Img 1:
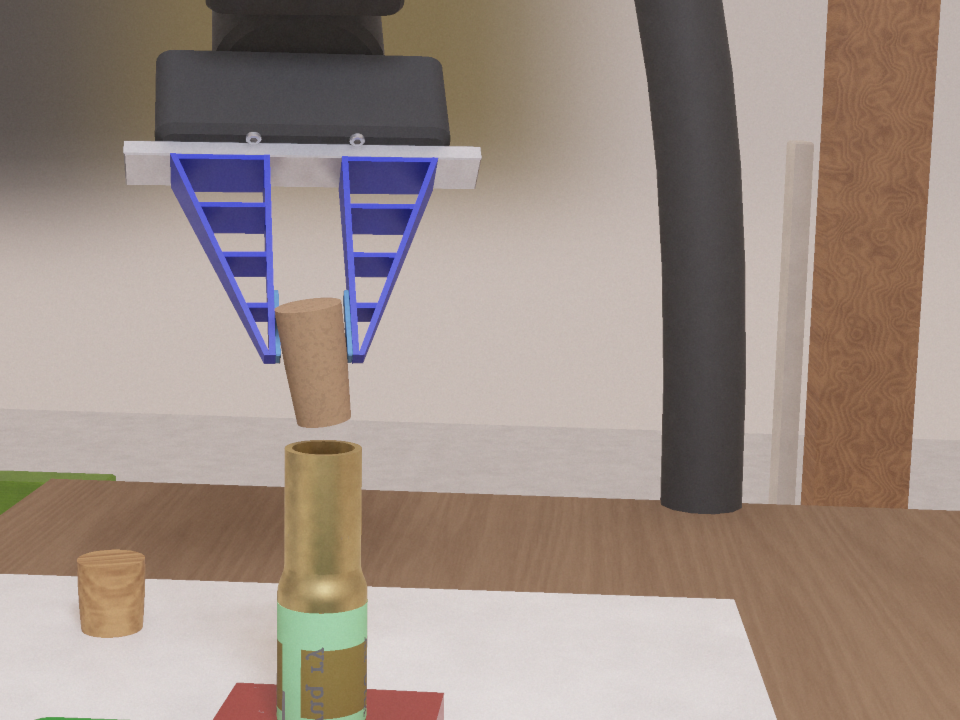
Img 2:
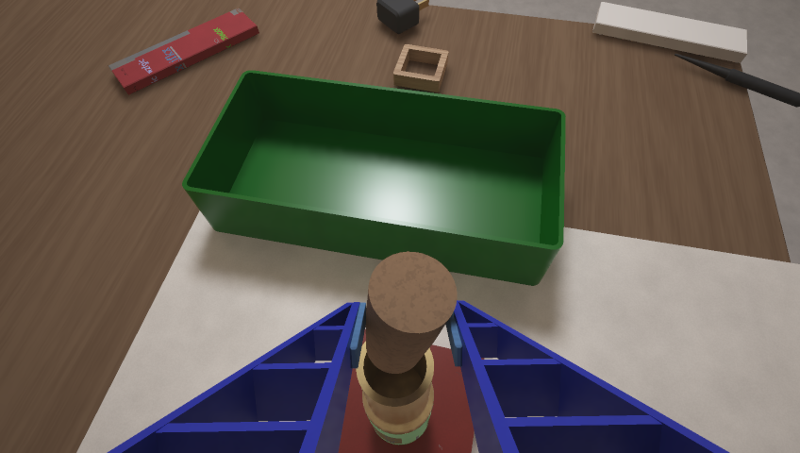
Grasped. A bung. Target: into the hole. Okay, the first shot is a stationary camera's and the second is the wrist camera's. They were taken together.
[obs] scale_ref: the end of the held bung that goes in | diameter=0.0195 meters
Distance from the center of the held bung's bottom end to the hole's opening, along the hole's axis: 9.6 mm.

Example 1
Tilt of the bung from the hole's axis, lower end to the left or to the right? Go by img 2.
Left
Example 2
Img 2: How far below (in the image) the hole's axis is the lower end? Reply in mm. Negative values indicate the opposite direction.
-3.5
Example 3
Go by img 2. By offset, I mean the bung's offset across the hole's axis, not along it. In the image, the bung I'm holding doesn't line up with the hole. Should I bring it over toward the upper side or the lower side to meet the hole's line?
lower
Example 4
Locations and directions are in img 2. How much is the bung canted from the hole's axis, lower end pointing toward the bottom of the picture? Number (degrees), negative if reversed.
+3
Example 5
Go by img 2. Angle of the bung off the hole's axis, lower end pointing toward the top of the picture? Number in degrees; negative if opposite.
-3
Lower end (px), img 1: (324, 420)
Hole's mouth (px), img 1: (323, 447)
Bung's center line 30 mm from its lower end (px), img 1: (310, 326)
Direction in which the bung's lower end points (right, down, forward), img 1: [0.11, 0.97, 0.23]
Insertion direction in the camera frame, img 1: [-0.02, 0.99, 0.16]
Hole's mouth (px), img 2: (395, 365)
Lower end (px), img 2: (394, 345)
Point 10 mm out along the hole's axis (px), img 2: (394, 356)
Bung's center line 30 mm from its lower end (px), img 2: (408, 302)
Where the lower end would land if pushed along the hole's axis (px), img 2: (395, 353)
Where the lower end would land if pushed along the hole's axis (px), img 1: (323, 450)
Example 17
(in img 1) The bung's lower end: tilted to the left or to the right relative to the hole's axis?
Right
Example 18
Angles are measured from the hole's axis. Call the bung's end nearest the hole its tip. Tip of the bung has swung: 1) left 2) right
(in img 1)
2
